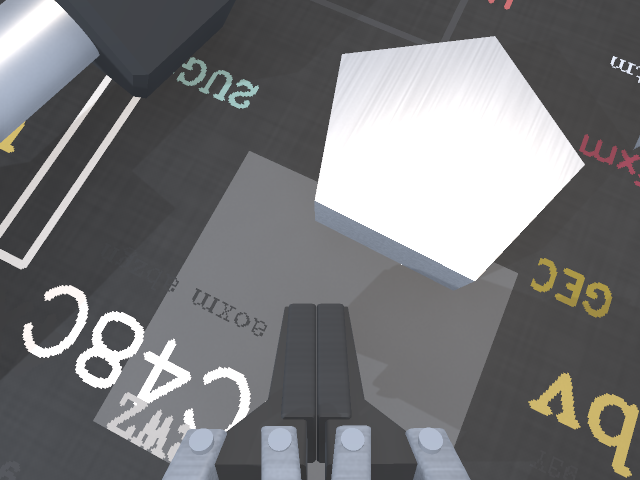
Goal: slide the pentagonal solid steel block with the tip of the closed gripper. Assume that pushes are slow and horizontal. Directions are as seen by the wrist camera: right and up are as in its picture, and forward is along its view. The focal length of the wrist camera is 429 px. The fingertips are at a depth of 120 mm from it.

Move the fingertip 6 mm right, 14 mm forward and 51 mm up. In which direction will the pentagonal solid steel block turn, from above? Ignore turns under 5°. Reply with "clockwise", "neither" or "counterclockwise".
clockwise
